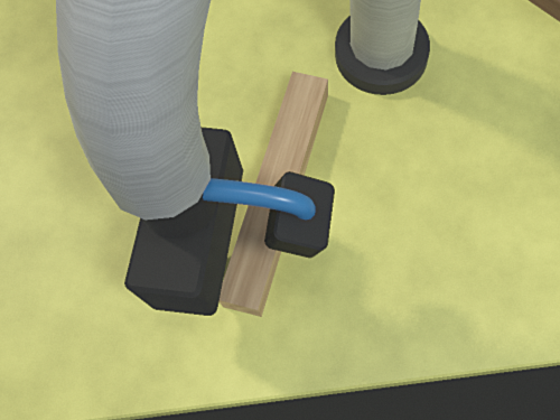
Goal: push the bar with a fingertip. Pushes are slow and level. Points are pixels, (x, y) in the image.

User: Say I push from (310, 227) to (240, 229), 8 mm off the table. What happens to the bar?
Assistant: It slides, and turns clockwise by about 25° (seen from above).
